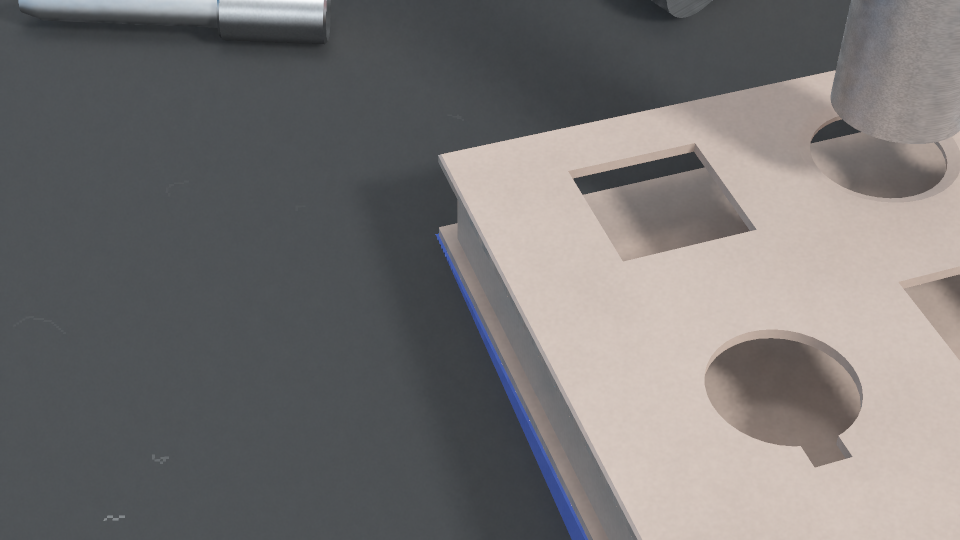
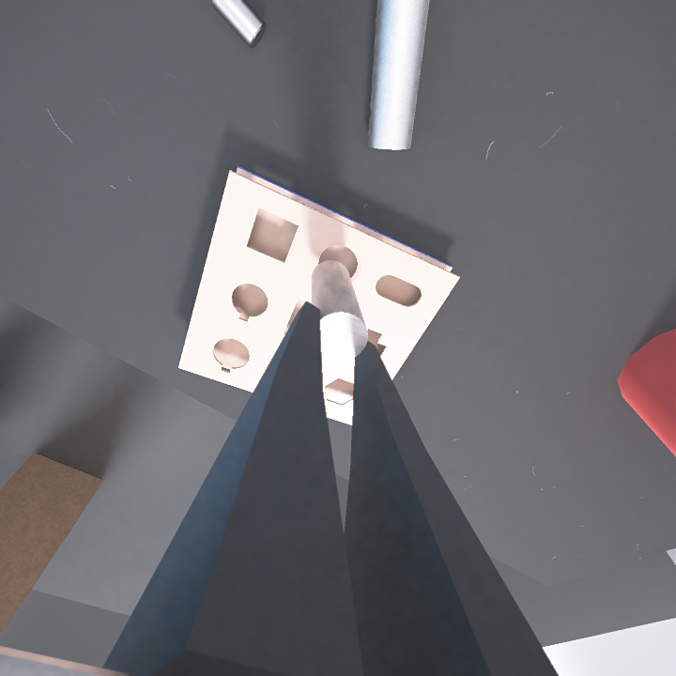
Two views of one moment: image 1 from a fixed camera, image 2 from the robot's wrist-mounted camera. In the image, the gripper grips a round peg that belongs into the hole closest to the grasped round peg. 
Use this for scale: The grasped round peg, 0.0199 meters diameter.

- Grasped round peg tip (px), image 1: (897, 106)
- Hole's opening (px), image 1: (879, 149)
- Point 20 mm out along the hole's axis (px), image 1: (904, 44)
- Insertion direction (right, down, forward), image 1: [-0.01, 0.73, 0.69]
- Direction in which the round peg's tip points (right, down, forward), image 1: [-0.04, 0.78, 0.63]
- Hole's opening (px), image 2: (338, 265)
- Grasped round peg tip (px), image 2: (330, 279)
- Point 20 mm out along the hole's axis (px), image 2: (338, 278)
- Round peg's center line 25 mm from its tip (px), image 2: (333, 297)
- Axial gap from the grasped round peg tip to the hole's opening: 12 mm
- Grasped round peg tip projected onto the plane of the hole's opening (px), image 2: (330, 271)
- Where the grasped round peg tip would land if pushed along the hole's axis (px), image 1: (882, 170)

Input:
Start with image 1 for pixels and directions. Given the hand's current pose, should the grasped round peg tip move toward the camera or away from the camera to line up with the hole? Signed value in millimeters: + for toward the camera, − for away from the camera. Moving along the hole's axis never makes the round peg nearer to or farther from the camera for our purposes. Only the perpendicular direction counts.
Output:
-5

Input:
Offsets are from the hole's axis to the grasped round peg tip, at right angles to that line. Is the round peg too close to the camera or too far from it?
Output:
Too close

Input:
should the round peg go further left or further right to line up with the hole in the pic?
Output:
further left

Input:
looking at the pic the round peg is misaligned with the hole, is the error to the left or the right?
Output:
to the right

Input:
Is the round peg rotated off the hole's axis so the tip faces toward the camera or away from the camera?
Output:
Toward

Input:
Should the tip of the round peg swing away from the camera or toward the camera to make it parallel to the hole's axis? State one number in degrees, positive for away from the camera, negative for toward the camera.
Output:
+5

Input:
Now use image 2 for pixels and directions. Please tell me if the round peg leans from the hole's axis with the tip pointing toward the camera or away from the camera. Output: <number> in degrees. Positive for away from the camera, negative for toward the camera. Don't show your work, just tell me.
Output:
+2

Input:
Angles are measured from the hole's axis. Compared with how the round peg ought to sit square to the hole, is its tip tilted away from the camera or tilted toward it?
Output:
Away from the camera
